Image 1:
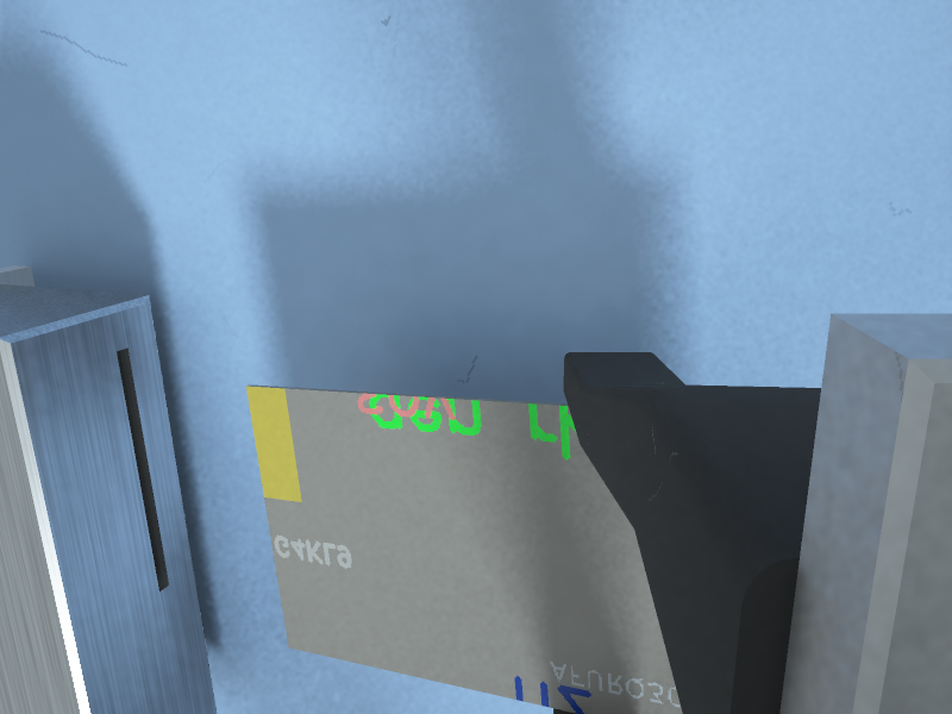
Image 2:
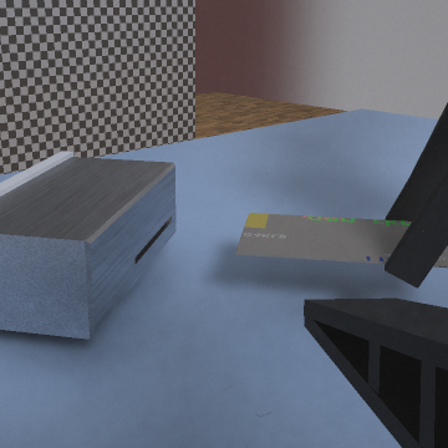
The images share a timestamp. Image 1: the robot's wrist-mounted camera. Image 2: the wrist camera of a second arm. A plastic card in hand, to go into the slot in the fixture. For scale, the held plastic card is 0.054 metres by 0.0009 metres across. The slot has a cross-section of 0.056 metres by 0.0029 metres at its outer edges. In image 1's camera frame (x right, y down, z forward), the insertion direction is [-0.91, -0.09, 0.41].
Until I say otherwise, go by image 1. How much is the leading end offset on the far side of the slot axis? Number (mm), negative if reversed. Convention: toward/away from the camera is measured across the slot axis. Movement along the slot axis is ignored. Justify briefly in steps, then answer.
Image 1: leading end at (269, 521), slot at (144, 474)
Image 2: leading end at (242, 231), slot at (154, 238)
Let g be the gap along the axis, d the offset away from image 1's camera, and s the offset downward in image 1
s ≈ 4.2 mm
In image 1 it looks 23.7 mm out along the axis: 0.71 g + 0.71 d - 0.01 s = 23.7
In image 2 it looks 36.0 mm out along the axis: 0.96 g - 0.06 d - 0.26 s = 36.0
Solving: g = 38.3 mm, d = -4.9 mm
=> -4.9
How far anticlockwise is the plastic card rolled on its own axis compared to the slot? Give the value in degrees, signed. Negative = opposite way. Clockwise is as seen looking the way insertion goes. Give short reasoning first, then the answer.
Across its leading end, its midline runs from (248, 392) to (288, 640)
Matched to the slot, that would run from (246, 393) to (289, 638)
So it's rolled about 1° clockwise
=> -1
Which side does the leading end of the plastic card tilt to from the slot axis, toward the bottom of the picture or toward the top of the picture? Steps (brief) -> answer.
Leading end at (269, 521)
50 mm back along its center line: (511, 557)
If it were straight, that would be at (512, 572)
The difference has a component of 14.5 px toward the top of the picture
At about 6.27 px/mm, that's 14.5 / 6.27 = 2.3 mm
Its tail end leans asin(2.3 / 50) = 3° that way, so its leading end points toward the bottom of the picture
=> down
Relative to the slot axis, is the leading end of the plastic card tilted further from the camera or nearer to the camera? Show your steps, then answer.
If it were straight, the plastic card would be seen about 53° from end-on
It's seen about 52° from end-on
Its tail end leans 53 - 52 = 1° nearer to the camera, so its leading end points further from the camera
=> further
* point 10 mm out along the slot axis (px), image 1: (179, 481)
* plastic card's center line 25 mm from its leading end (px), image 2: (303, 235)
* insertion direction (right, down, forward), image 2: [-0.98, -0.07, 0.19]
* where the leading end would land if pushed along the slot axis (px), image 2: (154, 225)
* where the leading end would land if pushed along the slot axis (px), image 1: (122, 490)
